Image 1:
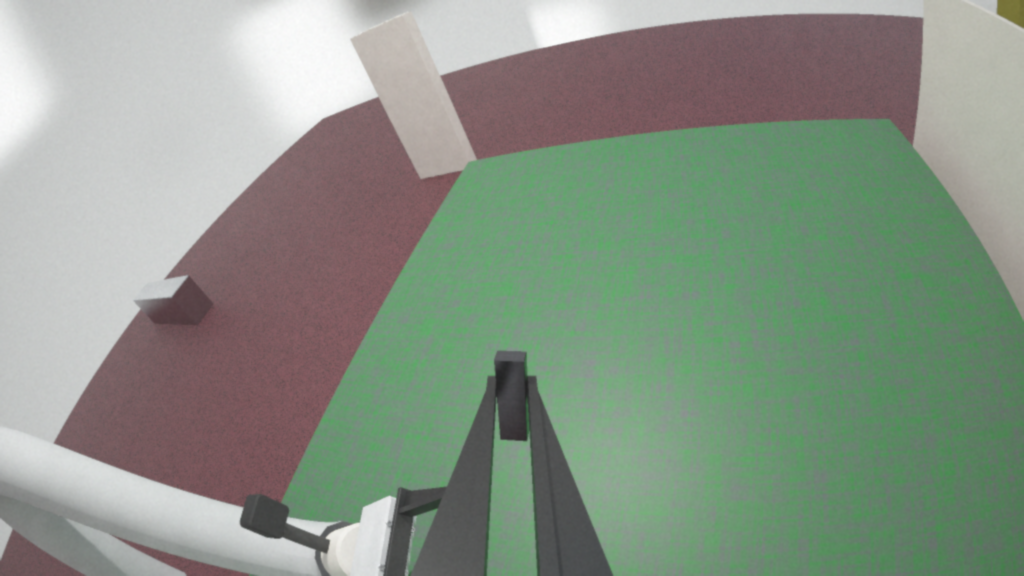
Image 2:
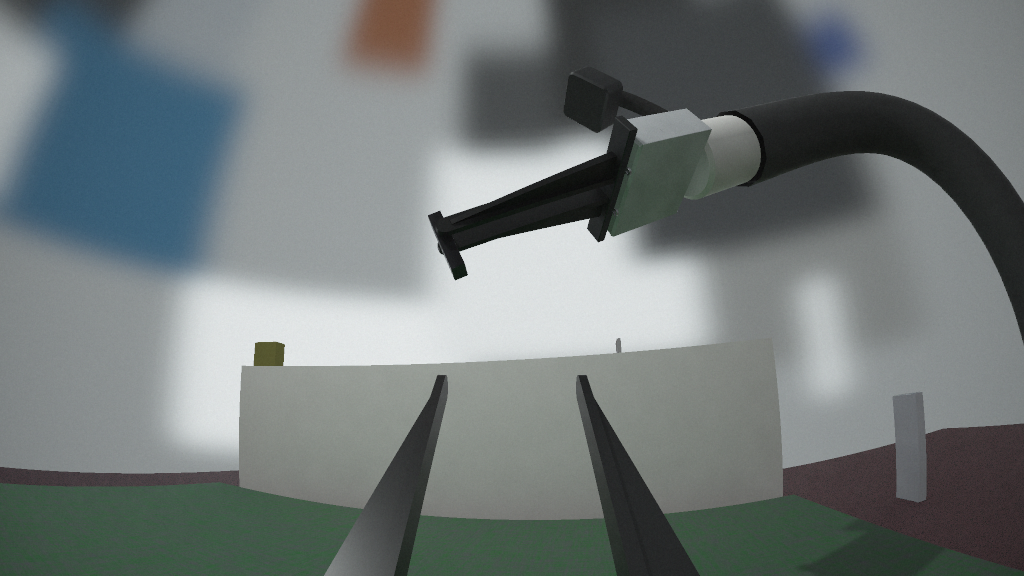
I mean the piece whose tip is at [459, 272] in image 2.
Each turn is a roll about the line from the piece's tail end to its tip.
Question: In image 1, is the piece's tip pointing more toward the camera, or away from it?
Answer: Away
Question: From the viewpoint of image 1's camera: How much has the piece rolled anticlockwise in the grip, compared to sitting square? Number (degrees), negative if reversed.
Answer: -8.6
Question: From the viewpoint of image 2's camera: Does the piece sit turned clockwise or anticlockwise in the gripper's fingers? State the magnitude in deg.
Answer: Anticlockwise, 8.6°
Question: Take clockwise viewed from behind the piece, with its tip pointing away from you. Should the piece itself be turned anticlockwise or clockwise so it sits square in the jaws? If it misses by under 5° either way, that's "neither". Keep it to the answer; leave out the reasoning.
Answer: Anticlockwise
